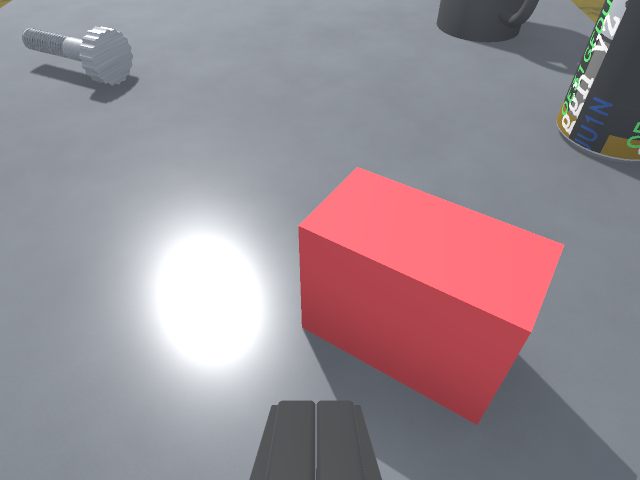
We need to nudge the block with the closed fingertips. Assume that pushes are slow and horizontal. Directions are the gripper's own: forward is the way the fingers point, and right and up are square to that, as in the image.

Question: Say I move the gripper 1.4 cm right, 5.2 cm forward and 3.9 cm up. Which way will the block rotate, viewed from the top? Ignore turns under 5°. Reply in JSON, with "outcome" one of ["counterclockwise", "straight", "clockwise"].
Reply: {"outcome": "clockwise"}

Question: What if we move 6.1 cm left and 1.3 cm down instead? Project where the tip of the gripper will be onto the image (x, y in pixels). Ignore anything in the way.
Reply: [91, 464]

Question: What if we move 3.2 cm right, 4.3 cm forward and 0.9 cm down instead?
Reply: [403, 381]

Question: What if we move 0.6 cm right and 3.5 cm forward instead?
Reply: [332, 366]

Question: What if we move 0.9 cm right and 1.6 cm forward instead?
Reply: [346, 392]
